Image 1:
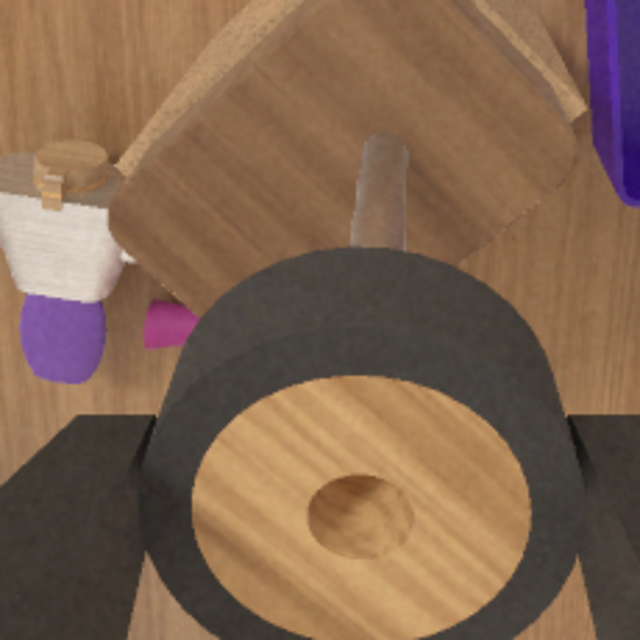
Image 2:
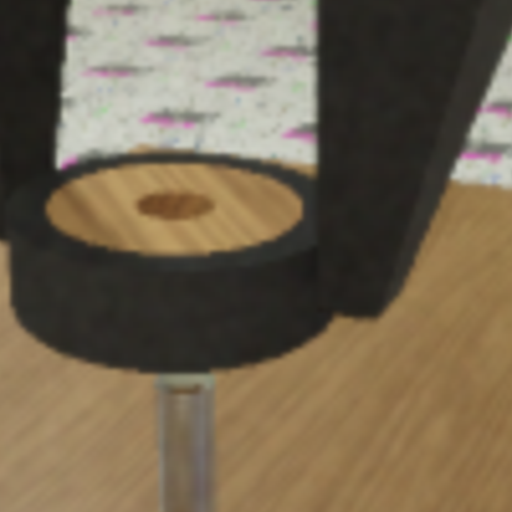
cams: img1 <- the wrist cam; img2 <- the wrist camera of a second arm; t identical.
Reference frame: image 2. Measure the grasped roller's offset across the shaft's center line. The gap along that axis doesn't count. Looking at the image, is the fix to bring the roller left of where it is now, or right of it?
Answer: The fix is to bring it right.

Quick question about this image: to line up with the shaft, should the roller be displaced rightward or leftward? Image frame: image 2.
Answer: It should be displaced rightward.

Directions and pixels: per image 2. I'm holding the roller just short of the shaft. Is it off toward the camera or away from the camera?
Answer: It's off toward the camera.

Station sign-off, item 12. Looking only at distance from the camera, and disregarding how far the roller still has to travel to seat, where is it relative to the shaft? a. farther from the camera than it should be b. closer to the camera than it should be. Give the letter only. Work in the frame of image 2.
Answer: b

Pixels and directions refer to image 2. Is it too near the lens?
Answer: Yes

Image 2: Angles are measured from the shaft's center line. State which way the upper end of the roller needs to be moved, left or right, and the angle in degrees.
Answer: Left, 2 degrees

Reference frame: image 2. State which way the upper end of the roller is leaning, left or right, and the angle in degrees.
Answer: Right, 2 degrees

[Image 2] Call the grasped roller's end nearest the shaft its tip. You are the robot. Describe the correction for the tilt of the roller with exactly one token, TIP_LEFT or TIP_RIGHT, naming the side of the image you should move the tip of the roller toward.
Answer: TIP_RIGHT

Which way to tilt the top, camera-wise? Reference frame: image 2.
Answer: Away from the camera.

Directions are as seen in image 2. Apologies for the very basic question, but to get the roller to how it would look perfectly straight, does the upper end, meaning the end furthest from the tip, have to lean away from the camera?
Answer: Yes
